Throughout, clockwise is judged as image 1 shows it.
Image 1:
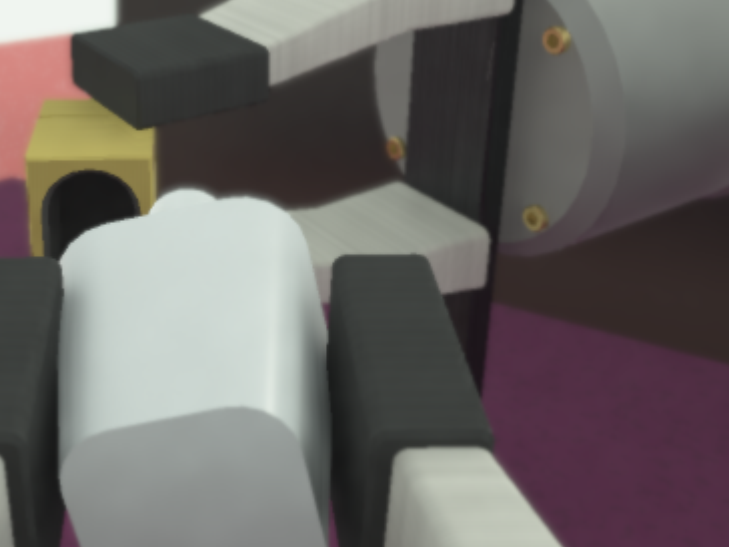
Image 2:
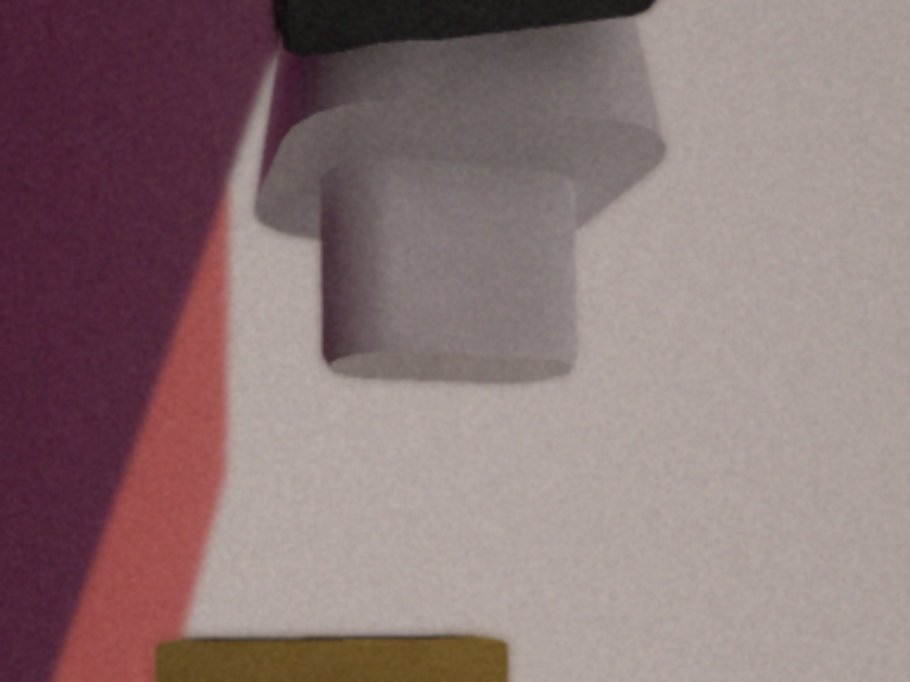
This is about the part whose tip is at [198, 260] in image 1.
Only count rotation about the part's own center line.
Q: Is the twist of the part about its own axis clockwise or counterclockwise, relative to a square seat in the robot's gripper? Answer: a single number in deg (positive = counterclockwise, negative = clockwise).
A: 13
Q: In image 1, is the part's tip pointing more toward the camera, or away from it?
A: away
